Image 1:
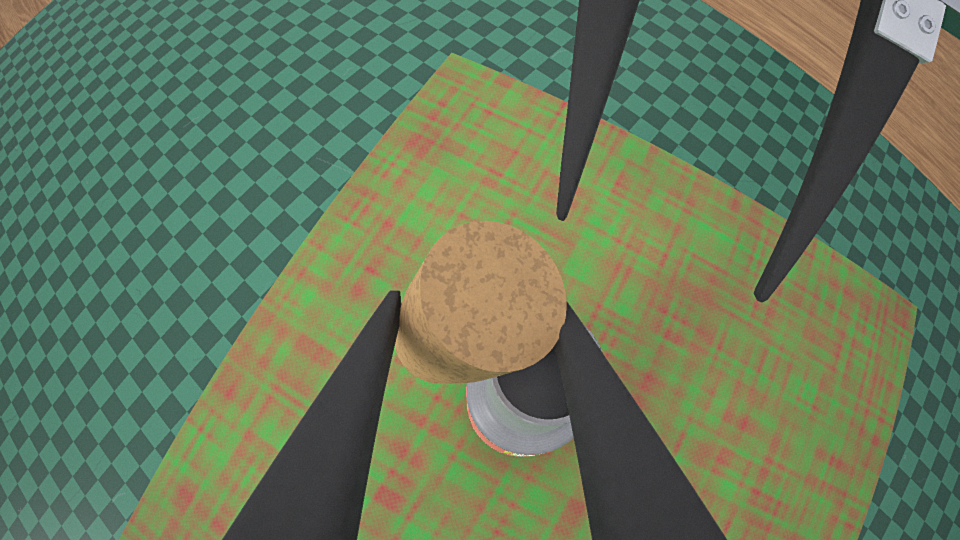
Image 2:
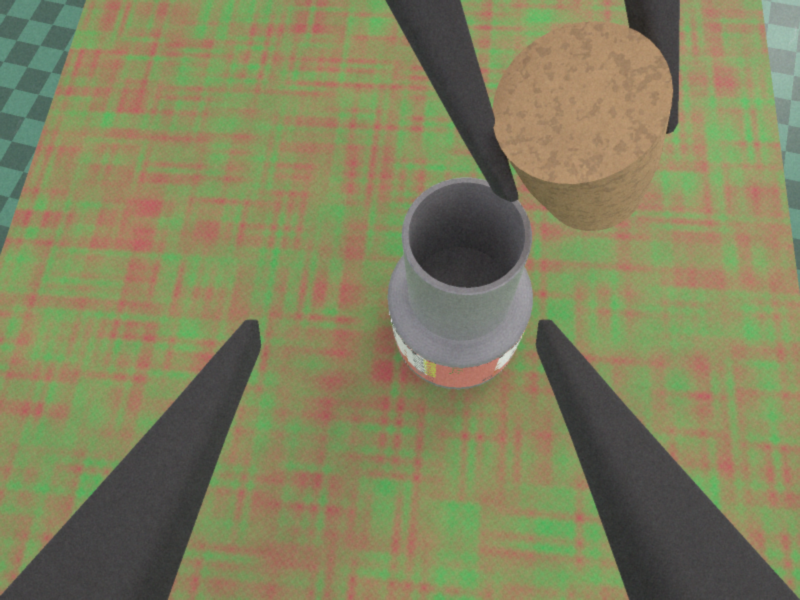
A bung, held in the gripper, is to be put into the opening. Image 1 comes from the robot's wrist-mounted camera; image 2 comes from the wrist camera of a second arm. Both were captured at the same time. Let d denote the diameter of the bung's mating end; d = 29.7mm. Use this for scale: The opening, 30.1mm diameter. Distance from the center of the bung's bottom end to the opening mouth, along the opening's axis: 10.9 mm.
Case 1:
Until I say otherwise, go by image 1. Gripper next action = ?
Swing the bung's top 20° left, pivoting on its bottom. Move the bung 30.9 mm right and 5.8 mm down in the image. Then slide it straight in.

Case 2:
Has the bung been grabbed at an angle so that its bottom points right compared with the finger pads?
no
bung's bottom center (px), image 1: (438, 338)
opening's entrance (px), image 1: (548, 367)
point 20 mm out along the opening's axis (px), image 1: (559, 352)
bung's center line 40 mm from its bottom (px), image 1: (494, 295)
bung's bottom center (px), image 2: (593, 182)
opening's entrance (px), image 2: (466, 233)
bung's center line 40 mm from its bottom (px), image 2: (578, 104)
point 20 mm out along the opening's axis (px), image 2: (470, 194)
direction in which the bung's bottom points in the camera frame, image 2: [0.36, 0.18, 0.91]
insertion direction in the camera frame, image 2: [0.06, 0.33, 0.94]
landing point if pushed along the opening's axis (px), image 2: (583, 204)
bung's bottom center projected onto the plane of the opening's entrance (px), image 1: (440, 347)
